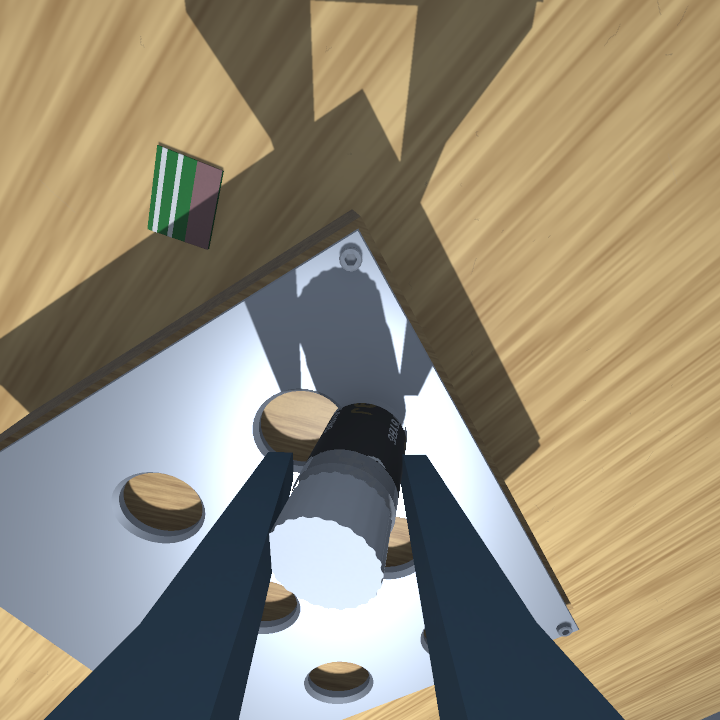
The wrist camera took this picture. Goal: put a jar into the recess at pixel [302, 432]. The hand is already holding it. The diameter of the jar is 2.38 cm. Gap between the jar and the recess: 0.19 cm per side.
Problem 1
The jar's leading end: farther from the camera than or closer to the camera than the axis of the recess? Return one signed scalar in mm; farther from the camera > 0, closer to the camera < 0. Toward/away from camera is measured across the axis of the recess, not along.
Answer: -4
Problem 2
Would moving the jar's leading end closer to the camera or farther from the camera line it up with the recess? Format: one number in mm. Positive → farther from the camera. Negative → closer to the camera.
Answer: 4
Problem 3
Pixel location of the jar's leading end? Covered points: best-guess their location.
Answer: (368, 430)
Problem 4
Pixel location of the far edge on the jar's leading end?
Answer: (365, 456)
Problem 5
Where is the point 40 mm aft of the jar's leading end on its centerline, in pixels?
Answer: (331, 537)
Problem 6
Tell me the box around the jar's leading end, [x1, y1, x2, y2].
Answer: [337, 401, 401, 457]
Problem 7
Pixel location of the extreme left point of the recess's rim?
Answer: (257, 429)
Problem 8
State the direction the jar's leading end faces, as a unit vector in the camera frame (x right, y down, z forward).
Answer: [0.19, -0.34, 0.92]
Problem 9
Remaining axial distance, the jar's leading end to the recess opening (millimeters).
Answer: 2 mm
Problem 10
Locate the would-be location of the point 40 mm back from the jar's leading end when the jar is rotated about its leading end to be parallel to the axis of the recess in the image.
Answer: (377, 541)
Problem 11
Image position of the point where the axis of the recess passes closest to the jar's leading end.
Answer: (301, 437)
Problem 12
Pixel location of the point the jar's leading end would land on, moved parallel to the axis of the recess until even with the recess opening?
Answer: (368, 425)
